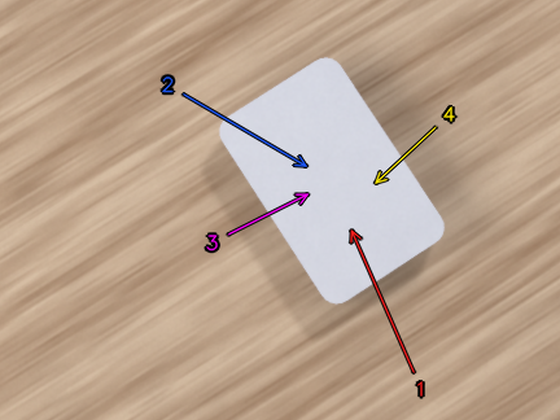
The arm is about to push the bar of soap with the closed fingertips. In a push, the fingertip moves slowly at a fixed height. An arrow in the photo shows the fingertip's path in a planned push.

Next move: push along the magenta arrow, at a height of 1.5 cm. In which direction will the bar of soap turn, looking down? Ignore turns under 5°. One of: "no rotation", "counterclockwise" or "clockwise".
no rotation
